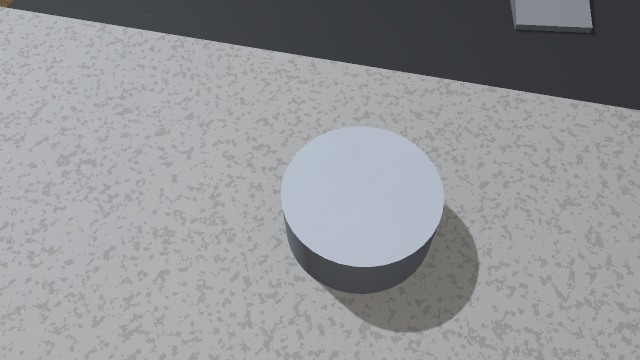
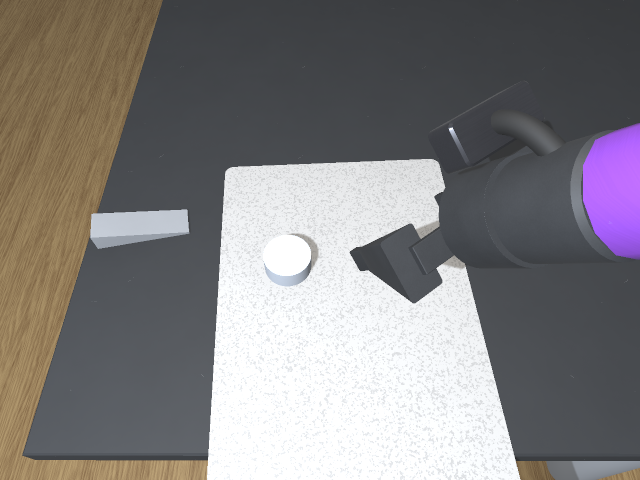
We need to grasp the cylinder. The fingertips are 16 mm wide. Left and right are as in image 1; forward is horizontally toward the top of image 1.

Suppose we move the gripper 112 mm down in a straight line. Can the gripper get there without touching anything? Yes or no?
Yes
